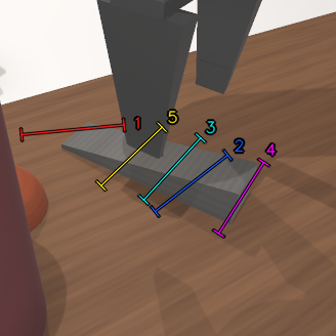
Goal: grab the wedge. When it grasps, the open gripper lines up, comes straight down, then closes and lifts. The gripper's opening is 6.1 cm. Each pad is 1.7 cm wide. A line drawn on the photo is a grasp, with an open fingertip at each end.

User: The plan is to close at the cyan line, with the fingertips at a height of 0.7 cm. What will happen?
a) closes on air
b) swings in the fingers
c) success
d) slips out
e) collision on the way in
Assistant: c
